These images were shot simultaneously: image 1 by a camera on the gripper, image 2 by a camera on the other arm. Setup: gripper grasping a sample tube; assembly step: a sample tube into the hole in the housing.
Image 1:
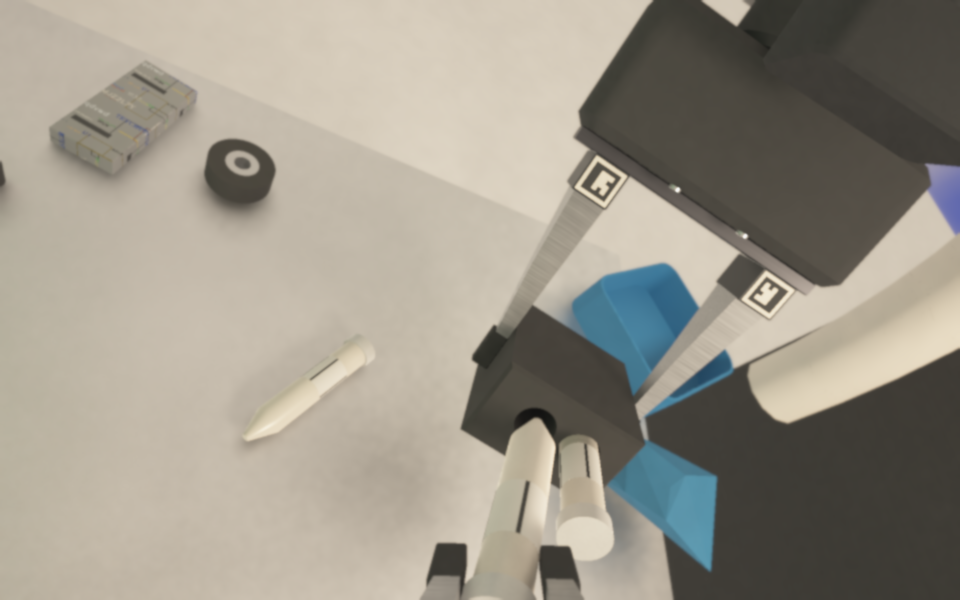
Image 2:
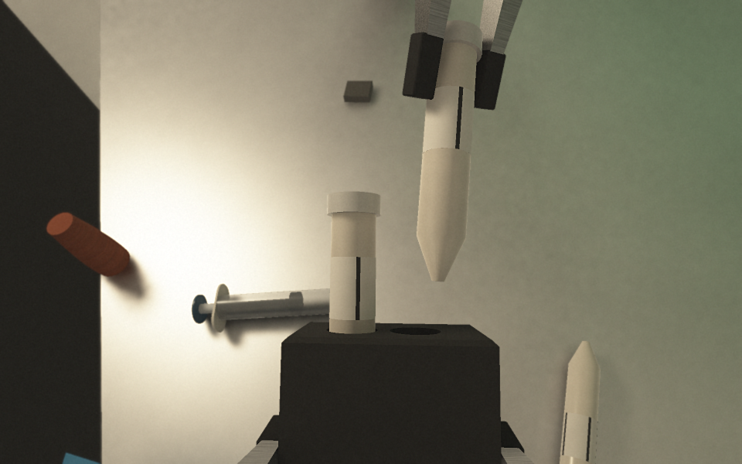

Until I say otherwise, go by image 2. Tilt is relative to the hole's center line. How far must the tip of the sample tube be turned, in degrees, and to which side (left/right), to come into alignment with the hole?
4 degrees, right
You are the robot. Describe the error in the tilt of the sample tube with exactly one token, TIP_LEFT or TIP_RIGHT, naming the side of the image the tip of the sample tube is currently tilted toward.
TIP_LEFT
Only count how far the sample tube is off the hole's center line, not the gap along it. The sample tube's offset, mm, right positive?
7.7 mm
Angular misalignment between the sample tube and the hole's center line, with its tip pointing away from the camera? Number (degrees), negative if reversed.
-3
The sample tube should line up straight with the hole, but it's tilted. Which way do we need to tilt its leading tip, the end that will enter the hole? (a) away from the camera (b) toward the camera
a
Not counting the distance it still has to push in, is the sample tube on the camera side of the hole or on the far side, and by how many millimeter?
On the camera side, 11.3 mm.
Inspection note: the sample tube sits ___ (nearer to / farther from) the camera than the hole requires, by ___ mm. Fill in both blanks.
Nearer to, 11.3 mm
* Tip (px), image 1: [536, 422]
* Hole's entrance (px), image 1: [535, 425]
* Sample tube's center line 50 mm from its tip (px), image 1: [517, 516]
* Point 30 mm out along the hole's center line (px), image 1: [532, 472]
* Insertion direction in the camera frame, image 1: [0.12, -0.36, 0.92]
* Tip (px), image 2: [438, 281]
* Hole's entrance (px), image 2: [415, 330]
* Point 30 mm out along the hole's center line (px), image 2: [415, 246]
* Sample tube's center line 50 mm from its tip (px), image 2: [447, 136]
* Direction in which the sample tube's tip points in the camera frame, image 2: [-0.09, 0.99, -0.13]
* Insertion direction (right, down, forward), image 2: [-0.01, 1.00, -0.09]
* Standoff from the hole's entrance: 17.9 mm
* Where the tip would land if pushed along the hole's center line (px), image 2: [438, 336]
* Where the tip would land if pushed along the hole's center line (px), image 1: [537, 398]
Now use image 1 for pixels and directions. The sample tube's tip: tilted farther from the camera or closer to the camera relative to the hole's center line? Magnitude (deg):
0°
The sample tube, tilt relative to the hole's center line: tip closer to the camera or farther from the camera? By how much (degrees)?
0°
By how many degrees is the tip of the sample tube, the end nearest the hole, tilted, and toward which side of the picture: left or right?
5° to the right
